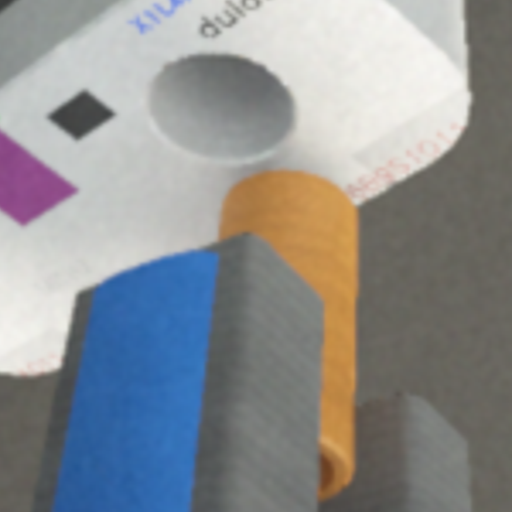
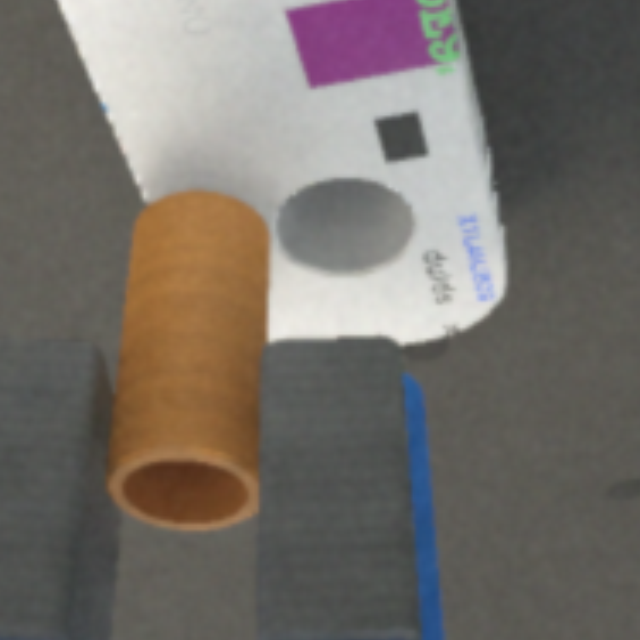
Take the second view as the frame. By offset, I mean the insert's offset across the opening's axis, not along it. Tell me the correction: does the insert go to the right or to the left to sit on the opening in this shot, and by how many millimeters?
To the right, 12.5 millimeters
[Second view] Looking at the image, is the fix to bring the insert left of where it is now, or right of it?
The fix is to bring it right.
